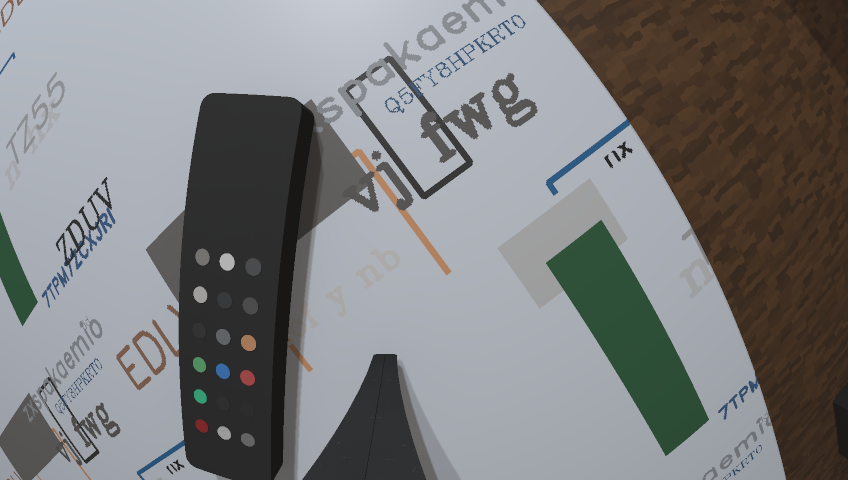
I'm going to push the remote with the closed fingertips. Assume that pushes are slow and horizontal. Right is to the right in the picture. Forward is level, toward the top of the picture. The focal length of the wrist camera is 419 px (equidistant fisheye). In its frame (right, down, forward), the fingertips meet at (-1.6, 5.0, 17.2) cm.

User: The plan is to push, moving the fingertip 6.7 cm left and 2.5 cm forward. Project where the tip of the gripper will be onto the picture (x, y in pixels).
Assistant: (236, 297)

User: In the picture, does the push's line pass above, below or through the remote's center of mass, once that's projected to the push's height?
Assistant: Through it

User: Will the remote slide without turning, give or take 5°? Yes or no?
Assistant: Yes
